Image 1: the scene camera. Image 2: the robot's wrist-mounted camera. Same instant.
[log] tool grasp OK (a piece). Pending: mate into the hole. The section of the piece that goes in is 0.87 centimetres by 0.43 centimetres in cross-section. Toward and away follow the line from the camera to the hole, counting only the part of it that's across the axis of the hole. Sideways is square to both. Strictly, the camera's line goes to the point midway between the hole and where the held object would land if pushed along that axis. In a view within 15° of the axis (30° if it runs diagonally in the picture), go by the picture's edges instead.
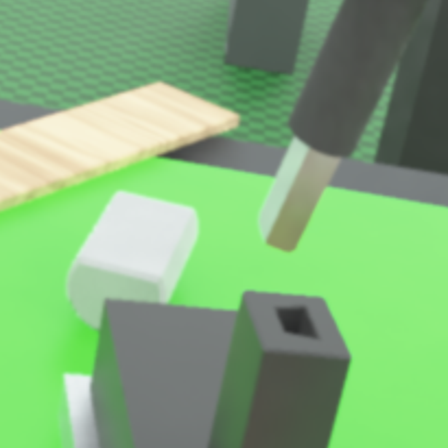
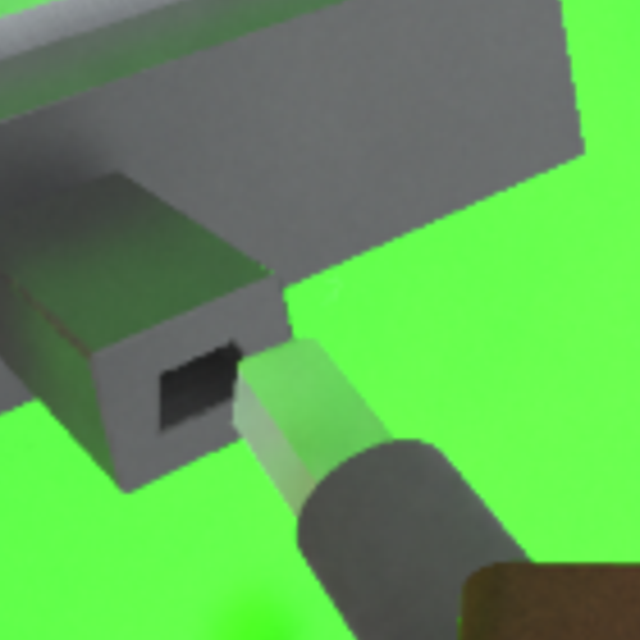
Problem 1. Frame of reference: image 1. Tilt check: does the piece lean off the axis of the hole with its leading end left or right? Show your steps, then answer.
Leading end at (272, 237)
30 mm back along its center line: (358, 56)
If it were straight, that would be at (317, 41)
The difference has a component of 43.6 px right
At about 7.7 px/mm, that's 43.6 / 7.7 = 5.7 mm
Its back end leans asin(5.7 / 30) = 11° that way, so its leading end points left
Answer: Left
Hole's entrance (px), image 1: (296, 321)
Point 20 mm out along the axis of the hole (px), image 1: (325, 199)
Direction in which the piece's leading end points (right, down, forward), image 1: [-0.27, 0.82, 0.51]
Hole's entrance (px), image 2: (204, 384)
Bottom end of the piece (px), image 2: (274, 367)
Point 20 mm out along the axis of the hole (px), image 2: (317, 480)
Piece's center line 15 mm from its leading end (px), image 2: (358, 482)
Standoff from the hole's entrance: 12.6 mm
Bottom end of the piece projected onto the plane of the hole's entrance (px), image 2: (206, 315)
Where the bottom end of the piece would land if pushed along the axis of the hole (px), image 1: (255, 312)
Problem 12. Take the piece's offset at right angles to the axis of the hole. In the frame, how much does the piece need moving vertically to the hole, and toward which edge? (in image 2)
4.3 mm, toward the bottom edge
